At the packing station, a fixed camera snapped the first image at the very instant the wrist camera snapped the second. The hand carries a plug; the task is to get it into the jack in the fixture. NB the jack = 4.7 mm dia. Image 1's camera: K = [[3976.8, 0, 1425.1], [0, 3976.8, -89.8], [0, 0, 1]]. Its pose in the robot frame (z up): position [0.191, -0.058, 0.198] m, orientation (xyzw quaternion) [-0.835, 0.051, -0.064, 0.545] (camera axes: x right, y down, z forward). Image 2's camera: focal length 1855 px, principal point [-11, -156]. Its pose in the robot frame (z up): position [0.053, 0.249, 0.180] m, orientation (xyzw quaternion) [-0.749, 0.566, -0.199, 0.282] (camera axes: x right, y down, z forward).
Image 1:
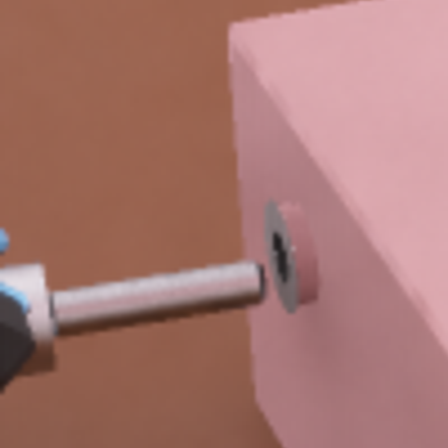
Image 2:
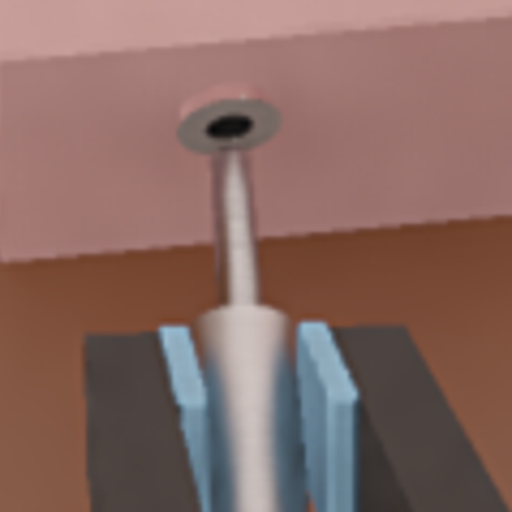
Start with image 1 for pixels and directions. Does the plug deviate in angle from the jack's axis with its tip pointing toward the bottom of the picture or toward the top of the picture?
Down

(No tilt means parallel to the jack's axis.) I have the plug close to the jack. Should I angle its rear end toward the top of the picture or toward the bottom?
Bottom

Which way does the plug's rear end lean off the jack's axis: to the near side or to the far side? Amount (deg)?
6° to the far side

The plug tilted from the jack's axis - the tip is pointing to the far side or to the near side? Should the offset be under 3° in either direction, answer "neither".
Near side

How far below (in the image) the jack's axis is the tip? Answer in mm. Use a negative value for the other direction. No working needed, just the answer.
1.8

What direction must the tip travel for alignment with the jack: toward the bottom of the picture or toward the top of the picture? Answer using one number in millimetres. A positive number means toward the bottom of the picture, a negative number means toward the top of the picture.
-1.8
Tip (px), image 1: [264, 281]
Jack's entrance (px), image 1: [281, 257]
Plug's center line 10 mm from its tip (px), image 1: [144, 301]
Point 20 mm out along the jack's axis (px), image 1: [44, 305]
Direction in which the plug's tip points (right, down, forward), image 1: [0.91, -0.13, 0.38]
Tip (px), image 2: [229, 152]
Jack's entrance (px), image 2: [229, 127]
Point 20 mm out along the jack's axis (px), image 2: [268, 321]
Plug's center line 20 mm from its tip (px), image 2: [242, 350]
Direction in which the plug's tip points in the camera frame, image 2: [0.02, -0.77, 0.64]
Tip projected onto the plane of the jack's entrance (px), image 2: [226, 138]
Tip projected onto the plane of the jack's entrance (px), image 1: [282, 277]

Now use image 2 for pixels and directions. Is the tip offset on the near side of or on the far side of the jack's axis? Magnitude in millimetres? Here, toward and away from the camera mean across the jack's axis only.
2.0 mm to the far side

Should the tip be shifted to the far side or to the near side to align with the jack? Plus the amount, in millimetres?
2.0 mm to the near side
